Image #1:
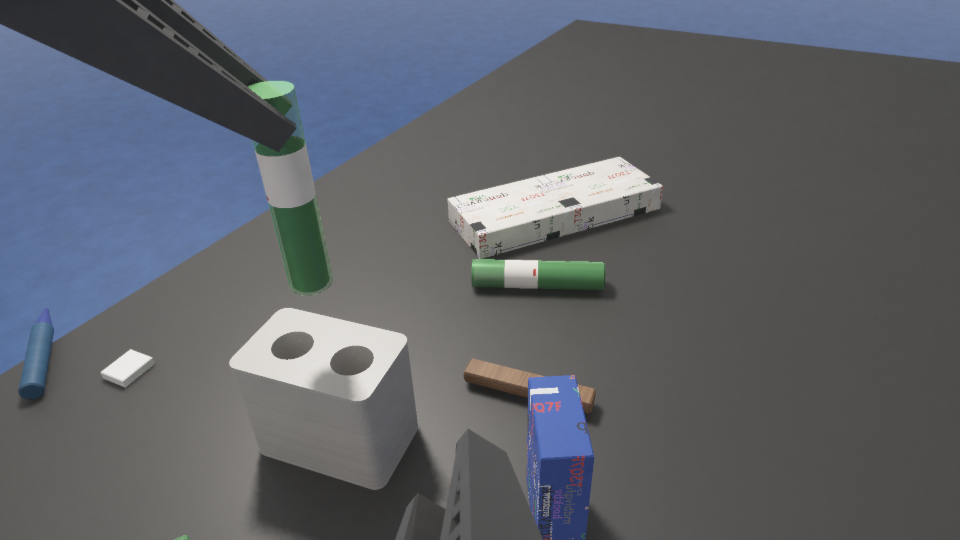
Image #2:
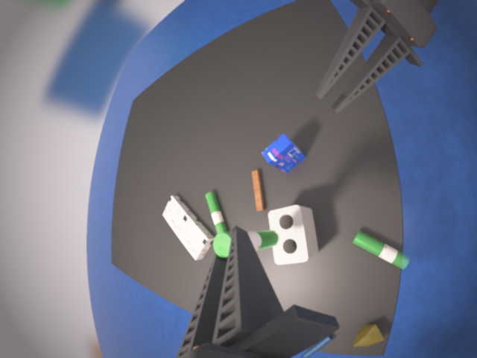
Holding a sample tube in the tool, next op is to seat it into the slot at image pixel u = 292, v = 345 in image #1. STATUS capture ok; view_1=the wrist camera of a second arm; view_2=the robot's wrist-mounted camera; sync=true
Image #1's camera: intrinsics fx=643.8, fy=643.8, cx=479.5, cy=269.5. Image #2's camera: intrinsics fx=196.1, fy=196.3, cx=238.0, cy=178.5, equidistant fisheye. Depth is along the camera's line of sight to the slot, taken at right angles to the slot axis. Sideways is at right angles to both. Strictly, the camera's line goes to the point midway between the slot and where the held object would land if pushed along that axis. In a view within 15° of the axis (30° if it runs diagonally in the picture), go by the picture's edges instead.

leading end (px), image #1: [311, 284]
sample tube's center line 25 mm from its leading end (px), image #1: [301, 238]
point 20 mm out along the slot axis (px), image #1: [284, 314]
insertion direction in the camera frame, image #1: [0.03, 0.81, 0.58]
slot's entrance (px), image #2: [289, 246]
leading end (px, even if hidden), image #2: [272, 238]
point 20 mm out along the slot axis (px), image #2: [284, 248]
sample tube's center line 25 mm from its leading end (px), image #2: [262, 239]
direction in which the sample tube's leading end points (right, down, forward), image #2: [0.57, 0.19, 0.80]
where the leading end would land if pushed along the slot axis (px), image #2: [284, 236]
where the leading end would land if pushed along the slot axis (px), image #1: [325, 343]
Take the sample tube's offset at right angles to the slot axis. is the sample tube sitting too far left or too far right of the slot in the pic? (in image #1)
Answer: too far right
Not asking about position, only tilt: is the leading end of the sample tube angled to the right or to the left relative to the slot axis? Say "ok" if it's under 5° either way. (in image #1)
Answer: ok
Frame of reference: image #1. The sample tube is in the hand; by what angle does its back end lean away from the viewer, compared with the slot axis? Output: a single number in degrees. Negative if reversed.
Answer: 0.0
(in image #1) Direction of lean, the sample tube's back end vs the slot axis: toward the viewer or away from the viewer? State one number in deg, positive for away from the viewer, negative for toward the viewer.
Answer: 0.0
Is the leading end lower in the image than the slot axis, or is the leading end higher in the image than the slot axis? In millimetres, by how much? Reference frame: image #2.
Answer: 15.8 mm higher
